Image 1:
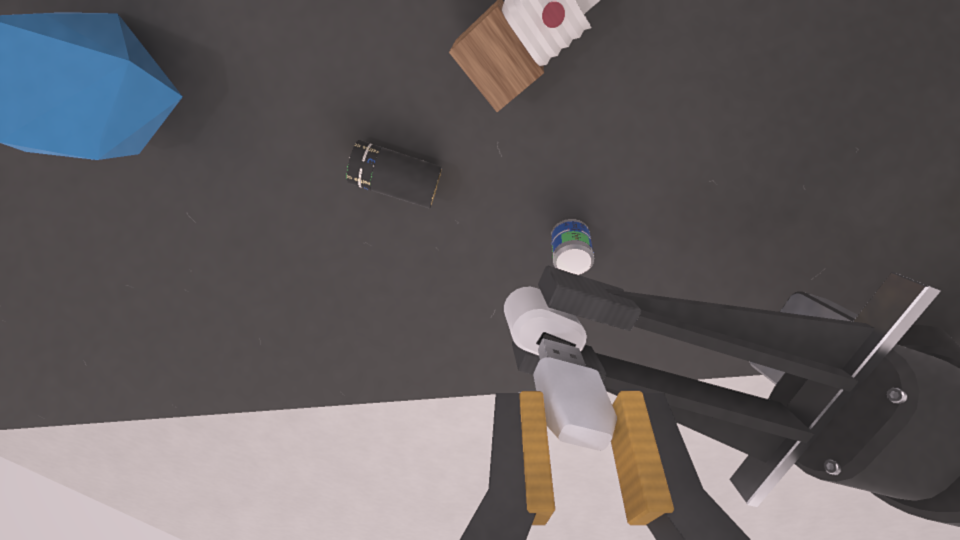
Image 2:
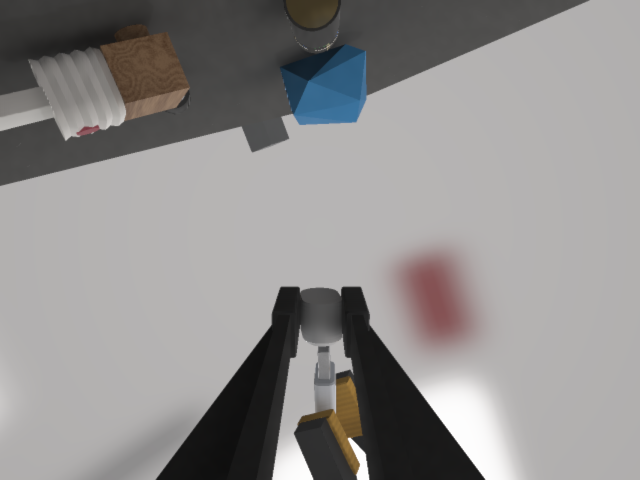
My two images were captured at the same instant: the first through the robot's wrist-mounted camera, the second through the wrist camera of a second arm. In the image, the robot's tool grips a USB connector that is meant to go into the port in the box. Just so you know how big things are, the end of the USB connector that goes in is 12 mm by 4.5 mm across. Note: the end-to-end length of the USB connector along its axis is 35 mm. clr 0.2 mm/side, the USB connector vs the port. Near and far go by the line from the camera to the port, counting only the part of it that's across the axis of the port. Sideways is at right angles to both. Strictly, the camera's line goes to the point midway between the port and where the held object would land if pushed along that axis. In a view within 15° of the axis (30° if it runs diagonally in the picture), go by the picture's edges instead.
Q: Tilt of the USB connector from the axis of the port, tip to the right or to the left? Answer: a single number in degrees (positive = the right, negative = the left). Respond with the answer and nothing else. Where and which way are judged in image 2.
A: -2
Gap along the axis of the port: 3 mm
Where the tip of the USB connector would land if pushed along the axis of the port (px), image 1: (555,343)
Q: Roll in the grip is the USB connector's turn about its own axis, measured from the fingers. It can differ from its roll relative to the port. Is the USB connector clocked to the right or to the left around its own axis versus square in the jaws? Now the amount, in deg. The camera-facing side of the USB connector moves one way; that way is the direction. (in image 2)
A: Right, 17°
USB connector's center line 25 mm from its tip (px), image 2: (325,400)
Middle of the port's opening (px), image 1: (556,344)
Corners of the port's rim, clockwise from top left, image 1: (543,331), (577,344), (568,356), (535,343)
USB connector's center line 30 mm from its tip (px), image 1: (580,422)
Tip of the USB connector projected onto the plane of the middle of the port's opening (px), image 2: (323,338)
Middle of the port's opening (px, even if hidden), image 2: (324,338)
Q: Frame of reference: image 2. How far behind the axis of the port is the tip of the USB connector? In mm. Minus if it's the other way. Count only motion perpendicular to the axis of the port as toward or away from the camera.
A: 0
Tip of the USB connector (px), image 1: (558,348)
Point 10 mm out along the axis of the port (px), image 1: (565,364)
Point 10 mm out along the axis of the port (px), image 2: (324,362)
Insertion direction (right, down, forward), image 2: [-0.01, -0.99, -0.12]
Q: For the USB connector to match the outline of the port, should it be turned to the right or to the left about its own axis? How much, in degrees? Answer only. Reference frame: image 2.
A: Right, 10°
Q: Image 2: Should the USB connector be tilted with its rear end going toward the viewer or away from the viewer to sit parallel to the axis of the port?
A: Toward
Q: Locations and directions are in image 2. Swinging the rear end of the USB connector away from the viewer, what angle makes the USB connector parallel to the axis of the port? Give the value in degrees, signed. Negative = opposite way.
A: -6
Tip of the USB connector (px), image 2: (323,344)
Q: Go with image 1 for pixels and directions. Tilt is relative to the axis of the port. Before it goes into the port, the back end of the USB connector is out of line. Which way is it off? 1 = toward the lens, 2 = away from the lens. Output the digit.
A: 1
